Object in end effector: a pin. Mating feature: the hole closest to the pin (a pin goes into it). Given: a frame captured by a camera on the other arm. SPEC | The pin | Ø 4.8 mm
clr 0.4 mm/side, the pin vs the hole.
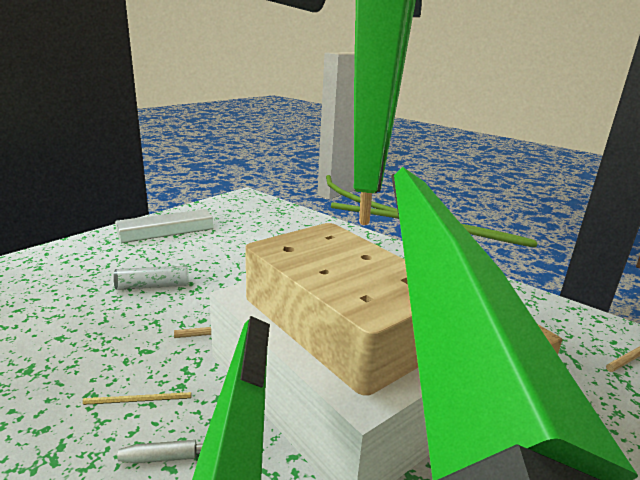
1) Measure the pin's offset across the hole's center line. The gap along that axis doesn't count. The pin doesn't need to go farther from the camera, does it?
Yes, it does.
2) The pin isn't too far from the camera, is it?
No, it isn't.
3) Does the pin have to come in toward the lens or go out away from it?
out
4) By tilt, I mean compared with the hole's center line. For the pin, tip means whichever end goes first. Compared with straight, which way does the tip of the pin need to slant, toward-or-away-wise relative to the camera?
Toward the camera
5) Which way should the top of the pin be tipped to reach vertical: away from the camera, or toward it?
away
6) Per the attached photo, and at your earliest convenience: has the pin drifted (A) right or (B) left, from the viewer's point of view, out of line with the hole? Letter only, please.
B
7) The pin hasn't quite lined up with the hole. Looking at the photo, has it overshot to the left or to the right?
It has overshot to the left.
